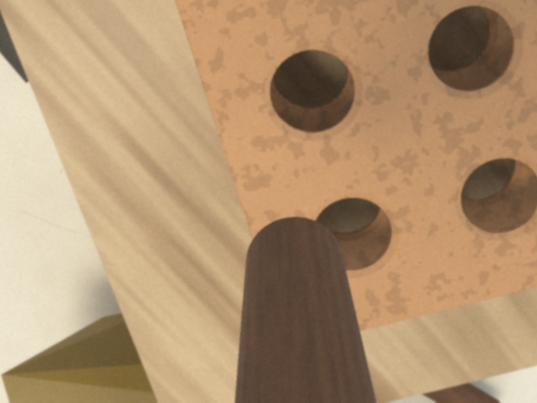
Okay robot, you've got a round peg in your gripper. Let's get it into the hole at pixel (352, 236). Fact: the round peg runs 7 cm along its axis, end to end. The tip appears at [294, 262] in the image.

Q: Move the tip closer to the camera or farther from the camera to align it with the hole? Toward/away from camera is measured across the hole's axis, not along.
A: farther
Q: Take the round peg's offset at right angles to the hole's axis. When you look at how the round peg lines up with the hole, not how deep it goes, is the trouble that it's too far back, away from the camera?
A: No
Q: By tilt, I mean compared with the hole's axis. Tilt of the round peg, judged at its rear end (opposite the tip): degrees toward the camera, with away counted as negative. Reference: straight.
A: 3°
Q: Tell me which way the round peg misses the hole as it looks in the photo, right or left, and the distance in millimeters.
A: Left, 9.6 millimeters
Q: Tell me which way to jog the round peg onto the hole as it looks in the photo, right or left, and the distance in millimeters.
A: Right, 9.6 millimeters
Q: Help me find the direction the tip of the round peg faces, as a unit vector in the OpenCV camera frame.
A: [-0.05, -0.26, 0.96]
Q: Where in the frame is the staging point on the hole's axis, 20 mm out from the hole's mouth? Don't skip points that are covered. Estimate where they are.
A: [361, 286]
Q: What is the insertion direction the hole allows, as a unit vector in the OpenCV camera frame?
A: [-0.03, -0.31, 0.95]
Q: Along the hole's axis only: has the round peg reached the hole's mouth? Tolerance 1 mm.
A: no
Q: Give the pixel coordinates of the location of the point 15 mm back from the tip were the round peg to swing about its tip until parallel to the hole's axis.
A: [295, 324]
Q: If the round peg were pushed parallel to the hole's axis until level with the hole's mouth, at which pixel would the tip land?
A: [293, 153]
